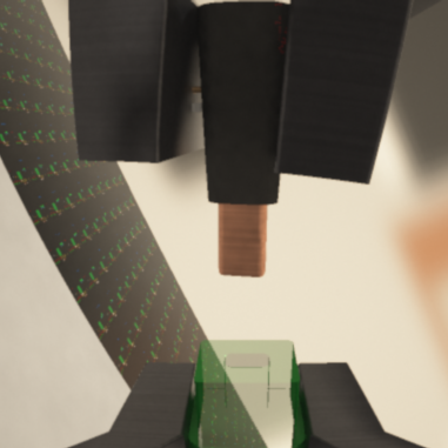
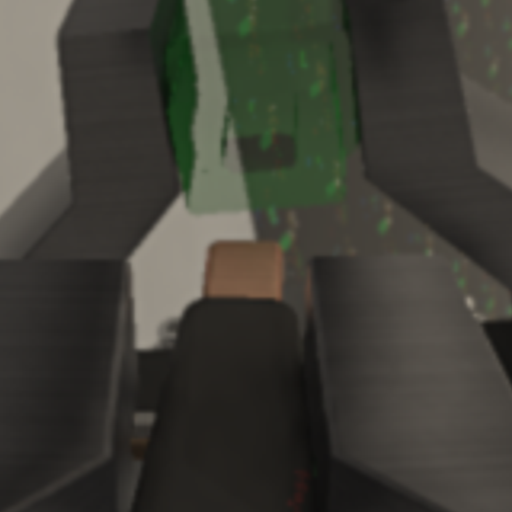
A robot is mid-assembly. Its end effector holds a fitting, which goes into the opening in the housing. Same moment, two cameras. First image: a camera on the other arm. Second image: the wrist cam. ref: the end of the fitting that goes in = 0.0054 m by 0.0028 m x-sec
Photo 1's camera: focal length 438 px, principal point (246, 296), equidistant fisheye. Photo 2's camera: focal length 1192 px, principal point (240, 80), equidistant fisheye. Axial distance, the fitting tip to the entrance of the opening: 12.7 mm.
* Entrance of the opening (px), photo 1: (246, 359)
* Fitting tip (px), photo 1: (242, 272)
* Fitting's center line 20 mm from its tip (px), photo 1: (244, 97)
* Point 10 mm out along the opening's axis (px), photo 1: (246, 290)
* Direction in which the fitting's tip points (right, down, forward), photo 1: [-0.01, 0.92, 0.38]
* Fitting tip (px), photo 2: (245, 256)
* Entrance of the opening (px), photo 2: (258, 154)
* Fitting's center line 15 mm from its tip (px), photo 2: (234, 388)
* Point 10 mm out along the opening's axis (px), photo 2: (252, 221)
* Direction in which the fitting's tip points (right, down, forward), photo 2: [0.05, -0.41, 0.91]
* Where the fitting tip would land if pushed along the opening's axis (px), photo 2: (253, 167)
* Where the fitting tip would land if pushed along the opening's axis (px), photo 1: (242, 364)
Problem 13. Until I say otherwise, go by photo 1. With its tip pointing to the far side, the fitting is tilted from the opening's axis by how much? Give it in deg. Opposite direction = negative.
-2
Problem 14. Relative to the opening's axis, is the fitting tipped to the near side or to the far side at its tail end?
Far side
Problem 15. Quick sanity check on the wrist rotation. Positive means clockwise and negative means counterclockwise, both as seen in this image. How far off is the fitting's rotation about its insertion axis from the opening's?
8°
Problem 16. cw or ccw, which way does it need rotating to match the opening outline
ccw
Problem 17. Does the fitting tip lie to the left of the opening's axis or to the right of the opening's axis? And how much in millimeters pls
0.6 mm left
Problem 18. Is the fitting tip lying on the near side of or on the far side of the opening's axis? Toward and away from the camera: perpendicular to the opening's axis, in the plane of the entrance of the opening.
Near side
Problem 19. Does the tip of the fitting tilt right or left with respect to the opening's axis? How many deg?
1° left
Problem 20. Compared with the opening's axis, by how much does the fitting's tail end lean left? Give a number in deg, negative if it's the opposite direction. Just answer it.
-1
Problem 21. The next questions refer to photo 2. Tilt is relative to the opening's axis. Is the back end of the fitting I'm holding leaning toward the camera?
Yes.
